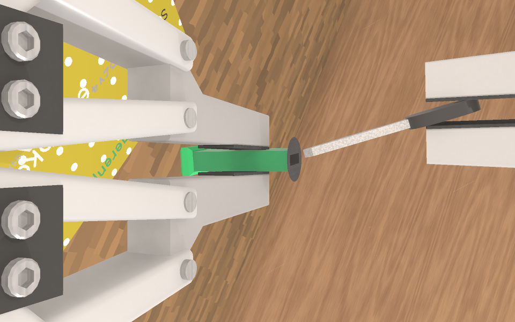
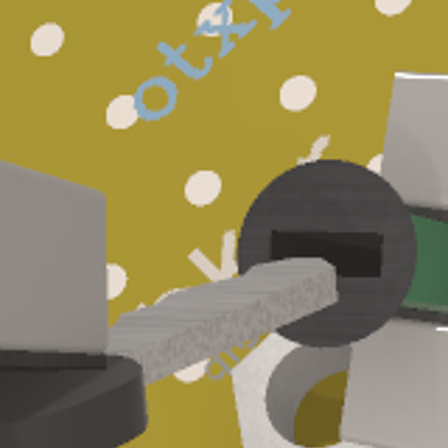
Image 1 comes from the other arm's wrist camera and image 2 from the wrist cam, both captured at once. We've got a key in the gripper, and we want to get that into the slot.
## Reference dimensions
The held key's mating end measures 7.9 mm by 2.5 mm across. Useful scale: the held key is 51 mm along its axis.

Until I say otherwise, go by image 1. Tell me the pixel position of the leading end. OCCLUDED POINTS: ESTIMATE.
[304, 153]
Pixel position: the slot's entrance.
[294, 159]
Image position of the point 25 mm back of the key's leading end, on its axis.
[385, 129]
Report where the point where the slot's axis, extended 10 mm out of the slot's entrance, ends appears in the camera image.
[325, 159]
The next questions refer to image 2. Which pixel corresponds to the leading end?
[308, 274]
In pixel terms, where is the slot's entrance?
[325, 253]
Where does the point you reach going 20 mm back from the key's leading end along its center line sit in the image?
[159, 336]
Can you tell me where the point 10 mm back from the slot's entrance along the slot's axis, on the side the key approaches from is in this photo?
[280, 245]
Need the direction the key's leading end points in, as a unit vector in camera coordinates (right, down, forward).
[0.60, -0.27, 0.76]
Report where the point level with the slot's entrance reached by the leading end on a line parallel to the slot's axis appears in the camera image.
[323, 277]
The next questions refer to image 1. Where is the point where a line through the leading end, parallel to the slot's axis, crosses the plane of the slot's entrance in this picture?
[294, 153]
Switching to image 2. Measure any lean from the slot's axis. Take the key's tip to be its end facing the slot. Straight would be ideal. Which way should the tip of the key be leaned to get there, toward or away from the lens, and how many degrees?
Away from the lens, 9°
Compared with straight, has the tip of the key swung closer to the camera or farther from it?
closer
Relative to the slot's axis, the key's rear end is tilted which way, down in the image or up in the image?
Down
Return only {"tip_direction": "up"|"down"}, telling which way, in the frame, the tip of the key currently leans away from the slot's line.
{"tip_direction": "up"}
